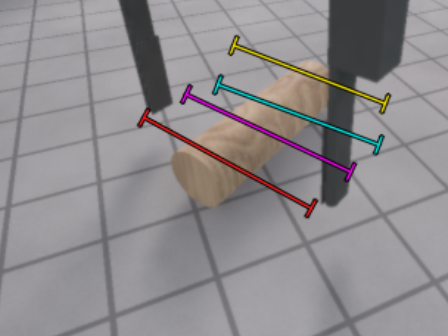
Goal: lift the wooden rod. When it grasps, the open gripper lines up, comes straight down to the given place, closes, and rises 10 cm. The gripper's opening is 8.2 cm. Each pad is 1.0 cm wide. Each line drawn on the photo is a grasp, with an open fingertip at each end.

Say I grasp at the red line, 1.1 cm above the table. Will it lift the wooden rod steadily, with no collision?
Yes.
